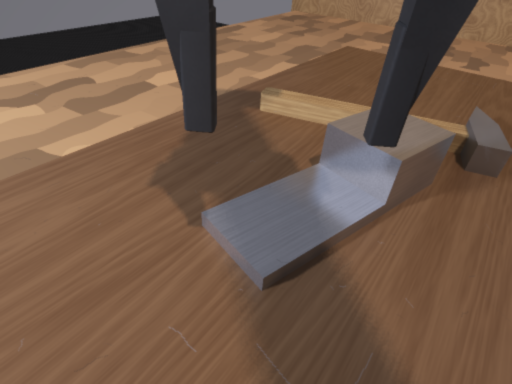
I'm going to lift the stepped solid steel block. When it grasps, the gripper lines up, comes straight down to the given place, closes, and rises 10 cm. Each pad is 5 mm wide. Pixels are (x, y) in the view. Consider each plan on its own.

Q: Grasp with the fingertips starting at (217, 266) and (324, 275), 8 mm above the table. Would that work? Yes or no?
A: No

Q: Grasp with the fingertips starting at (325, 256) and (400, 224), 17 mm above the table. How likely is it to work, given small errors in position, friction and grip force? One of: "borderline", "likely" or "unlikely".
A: unlikely
